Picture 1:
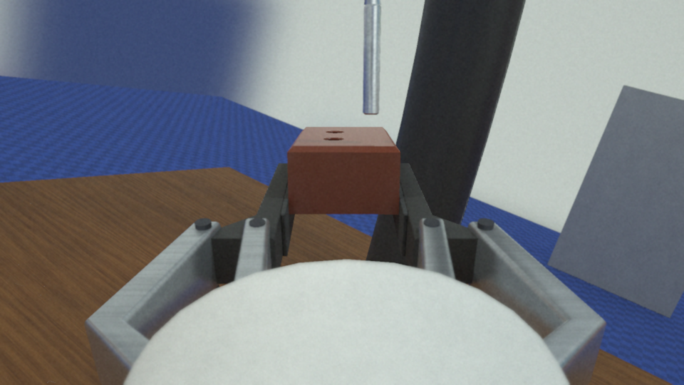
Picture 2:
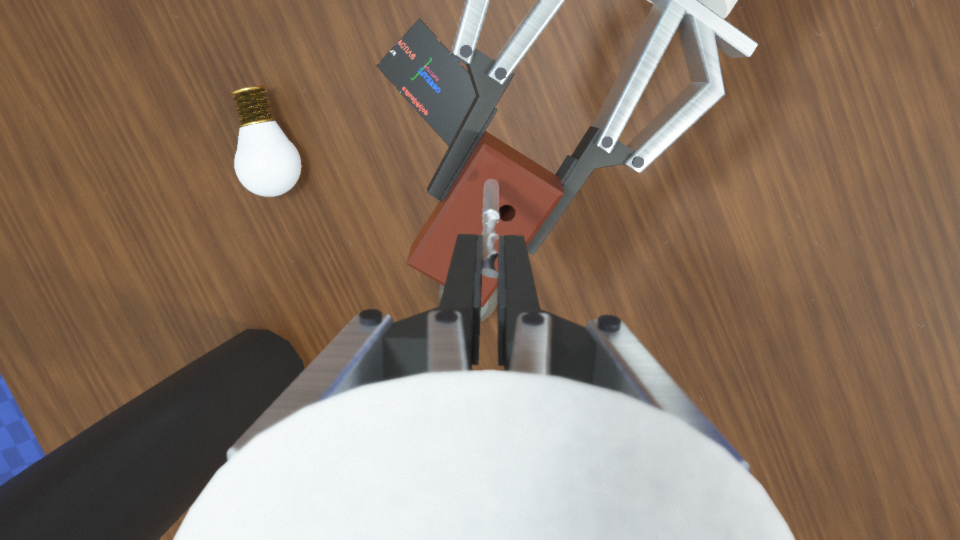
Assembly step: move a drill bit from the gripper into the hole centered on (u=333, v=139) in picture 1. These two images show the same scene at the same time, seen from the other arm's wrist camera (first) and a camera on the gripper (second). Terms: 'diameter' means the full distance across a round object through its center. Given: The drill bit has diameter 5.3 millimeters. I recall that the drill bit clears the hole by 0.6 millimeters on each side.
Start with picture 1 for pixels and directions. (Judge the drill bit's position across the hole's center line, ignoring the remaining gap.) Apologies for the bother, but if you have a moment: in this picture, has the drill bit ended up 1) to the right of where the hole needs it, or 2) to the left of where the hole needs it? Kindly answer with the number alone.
1
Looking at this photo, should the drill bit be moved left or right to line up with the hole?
It should be moved left.
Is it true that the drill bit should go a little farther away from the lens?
Yes
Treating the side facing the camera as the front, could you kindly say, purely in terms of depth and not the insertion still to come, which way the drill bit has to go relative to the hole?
Toward the back
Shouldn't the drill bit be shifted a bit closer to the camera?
No
